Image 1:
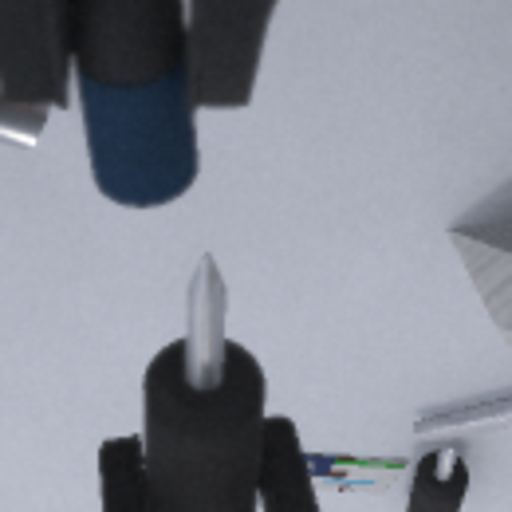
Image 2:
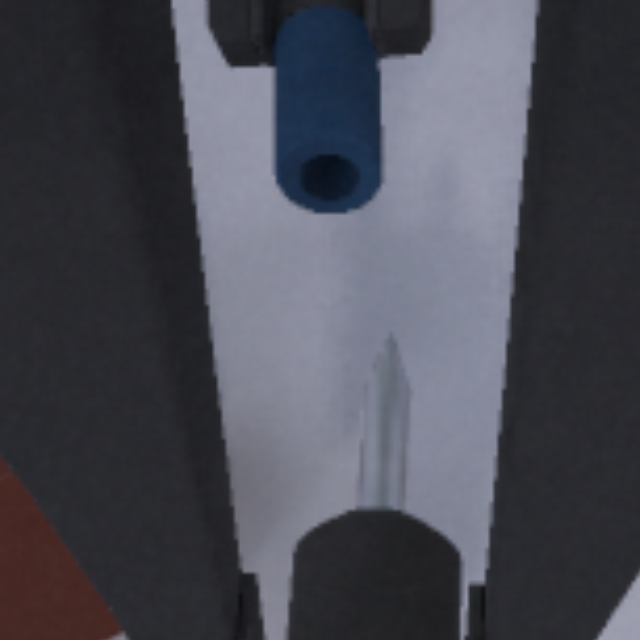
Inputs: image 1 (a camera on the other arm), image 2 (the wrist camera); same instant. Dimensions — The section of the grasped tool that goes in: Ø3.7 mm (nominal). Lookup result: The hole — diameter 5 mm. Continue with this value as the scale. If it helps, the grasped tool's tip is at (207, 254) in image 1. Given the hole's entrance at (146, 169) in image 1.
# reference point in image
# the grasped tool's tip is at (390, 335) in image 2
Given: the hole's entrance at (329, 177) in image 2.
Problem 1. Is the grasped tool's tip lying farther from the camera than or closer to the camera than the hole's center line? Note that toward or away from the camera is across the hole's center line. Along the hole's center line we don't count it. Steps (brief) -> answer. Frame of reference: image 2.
Image 2: tip at (390, 335), hole at (329, 177)
Image 1: tip at (207, 254), hole at (146, 169)
Let g be the gap along the axis, d the offset away from image 2's camera, and s the offset to the right in image 2
s ≈ 4.6 mm
In image 2 it looks 11.7 mm out along the axis: 0.7 g + 0.71 d - 0.02 s = 11.7
In image 1 it looks 8.5 mm out along the axis: 0.65 g - 0.76 d - 0.03 s = 8.5
Solving: g = 15.2 mm, d = 1.6 mm
Final answer: Farther
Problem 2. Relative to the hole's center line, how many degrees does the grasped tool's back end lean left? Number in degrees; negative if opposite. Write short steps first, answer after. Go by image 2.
Tip at (390, 335)
20 mm back along its center line: (379, 544)
If it were straight, that would be at (398, 545)
The difference has a component of 19.6 px left
At about 13.39 px/mm, that's 19.6 / 13.39 = 1.5 mm
Its back end leans asin(1.5 / 20) = 4° that way, so its tip points right
Final answer: 4
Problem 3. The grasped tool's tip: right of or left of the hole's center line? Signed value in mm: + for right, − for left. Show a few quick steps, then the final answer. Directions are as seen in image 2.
Tip at (390, 335), hole at (329, 177)
Gap along the axis ≈ 15.2 mm
Pushed straight in, it lands at (385, 192)
Its miss has a component of 55.9 px right
Scale that way ≈ 12.04 px/mm
Offset = 55.9 / 12.04 = 4.6 mm
Final answer: 4.6
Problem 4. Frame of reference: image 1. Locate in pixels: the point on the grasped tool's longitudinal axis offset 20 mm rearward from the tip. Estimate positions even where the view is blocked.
(204, 376)
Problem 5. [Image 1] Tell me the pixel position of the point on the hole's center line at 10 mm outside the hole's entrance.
(155, 241)
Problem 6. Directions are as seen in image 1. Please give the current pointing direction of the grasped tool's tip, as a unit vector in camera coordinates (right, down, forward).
[0.03, -0.70, -0.71]
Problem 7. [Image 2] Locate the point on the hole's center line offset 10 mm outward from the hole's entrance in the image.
(330, 271)
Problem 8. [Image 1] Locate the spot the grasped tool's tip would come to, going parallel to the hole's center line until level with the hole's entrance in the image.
(197, 145)
